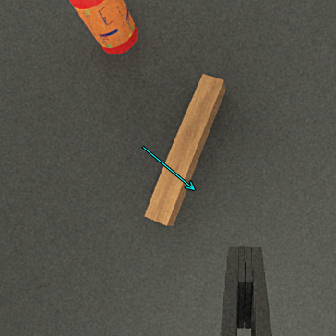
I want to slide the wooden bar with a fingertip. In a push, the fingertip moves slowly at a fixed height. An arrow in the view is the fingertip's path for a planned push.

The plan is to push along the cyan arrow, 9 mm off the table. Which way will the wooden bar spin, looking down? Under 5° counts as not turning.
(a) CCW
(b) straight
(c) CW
a
